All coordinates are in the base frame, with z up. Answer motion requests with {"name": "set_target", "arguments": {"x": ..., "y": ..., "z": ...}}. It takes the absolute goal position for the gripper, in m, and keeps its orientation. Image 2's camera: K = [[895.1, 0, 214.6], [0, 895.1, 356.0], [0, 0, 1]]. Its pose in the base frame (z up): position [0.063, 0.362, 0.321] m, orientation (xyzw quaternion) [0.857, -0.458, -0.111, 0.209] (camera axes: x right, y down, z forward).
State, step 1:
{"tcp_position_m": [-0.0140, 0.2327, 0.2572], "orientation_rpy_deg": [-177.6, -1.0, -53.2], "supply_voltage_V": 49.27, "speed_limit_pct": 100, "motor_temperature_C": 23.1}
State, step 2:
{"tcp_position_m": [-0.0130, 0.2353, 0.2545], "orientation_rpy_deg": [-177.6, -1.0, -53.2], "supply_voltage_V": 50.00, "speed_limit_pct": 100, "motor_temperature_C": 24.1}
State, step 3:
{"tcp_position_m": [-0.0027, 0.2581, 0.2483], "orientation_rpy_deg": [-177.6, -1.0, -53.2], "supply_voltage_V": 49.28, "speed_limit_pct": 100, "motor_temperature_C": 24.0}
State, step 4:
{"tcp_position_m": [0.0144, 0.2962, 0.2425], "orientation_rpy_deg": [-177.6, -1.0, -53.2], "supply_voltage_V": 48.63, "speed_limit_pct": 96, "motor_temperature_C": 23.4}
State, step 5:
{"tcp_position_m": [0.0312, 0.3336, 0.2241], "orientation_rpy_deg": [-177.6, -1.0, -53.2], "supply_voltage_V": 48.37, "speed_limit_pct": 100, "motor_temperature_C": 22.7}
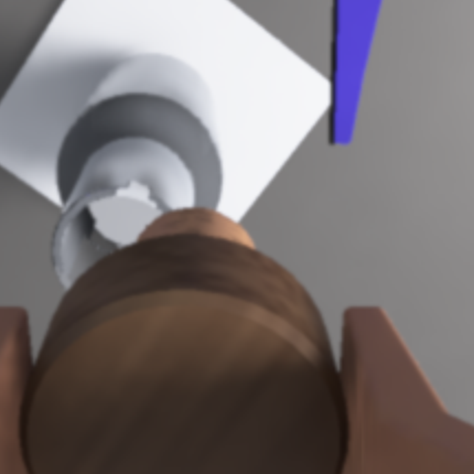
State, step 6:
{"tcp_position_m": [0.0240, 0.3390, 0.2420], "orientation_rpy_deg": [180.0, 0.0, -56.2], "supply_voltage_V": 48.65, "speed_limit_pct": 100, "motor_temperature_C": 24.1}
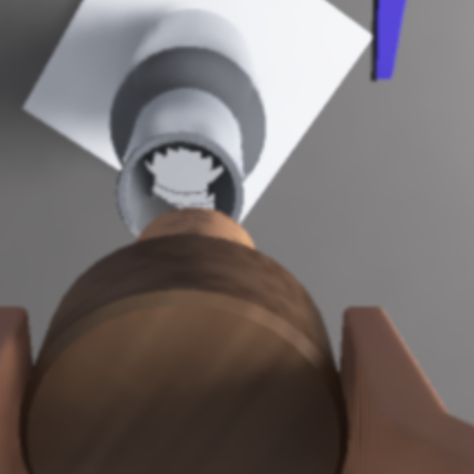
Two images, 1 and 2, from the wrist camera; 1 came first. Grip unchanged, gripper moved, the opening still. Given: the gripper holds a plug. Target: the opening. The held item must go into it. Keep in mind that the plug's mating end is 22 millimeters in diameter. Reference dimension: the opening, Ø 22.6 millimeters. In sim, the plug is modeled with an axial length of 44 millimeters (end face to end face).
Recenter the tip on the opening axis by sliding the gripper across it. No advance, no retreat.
{"name": "set_target", "arguments": {"x": 0.0138, "y": 0.3372, "z": 0.2420}}
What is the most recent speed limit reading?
100%
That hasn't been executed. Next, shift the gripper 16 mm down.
{"name": "set_target", "arguments": {"x": 0.0240, "y": 0.3390, "z": 0.2260}}
